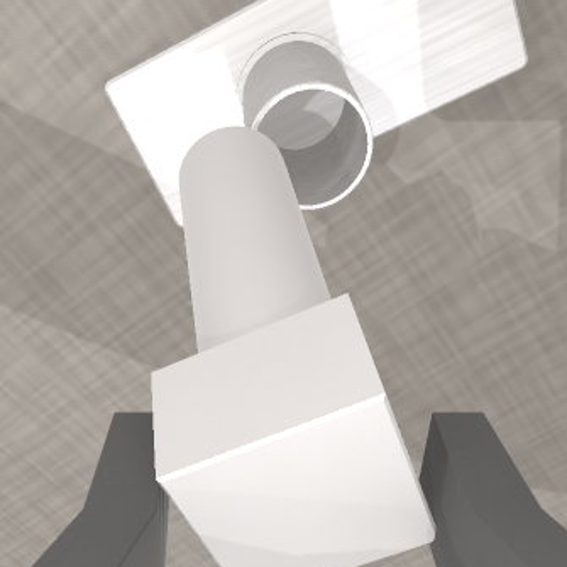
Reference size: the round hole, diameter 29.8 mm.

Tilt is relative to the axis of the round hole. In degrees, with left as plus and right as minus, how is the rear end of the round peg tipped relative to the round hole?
-4°
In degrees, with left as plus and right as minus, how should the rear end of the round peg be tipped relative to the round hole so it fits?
+4°
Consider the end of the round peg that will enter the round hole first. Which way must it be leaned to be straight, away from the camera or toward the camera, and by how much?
Away from the camera, 7°
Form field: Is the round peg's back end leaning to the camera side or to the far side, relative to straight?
The back end leans 7° to the far side.
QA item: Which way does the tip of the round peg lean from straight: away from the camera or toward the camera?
The tip leans 7° toward the camera.
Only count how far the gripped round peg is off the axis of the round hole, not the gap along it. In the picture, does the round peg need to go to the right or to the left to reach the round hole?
It needs to go to the right.
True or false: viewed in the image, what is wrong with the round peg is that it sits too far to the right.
False
